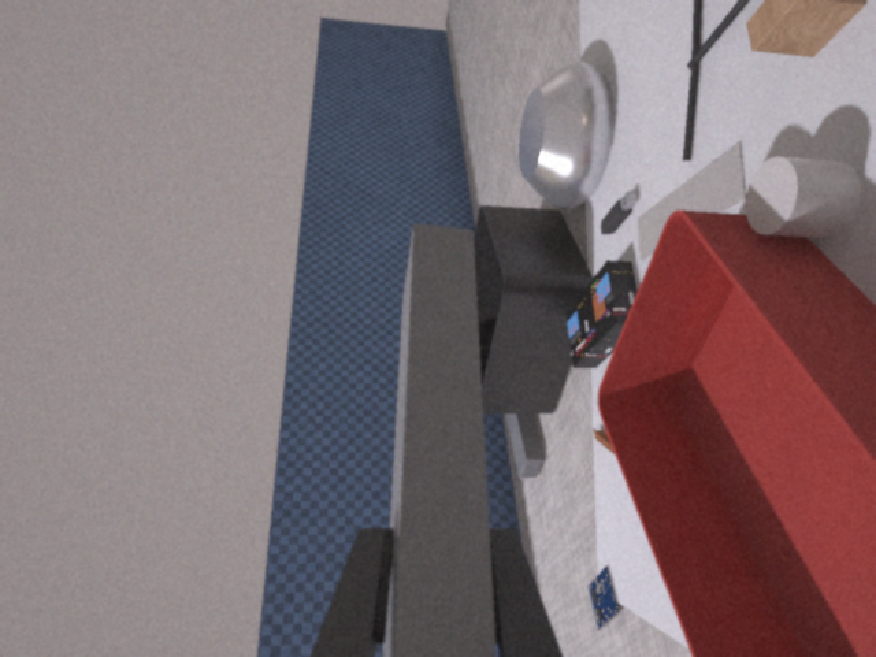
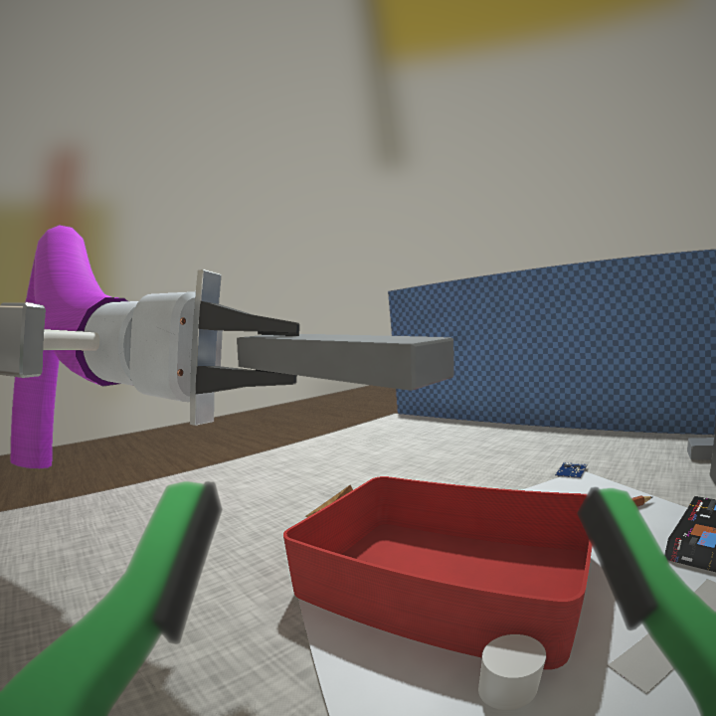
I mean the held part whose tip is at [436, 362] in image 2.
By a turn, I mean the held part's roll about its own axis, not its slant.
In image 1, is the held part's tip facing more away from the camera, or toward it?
Away
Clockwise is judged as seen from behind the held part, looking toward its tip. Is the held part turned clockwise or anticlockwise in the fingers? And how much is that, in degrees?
Clockwise, 8°
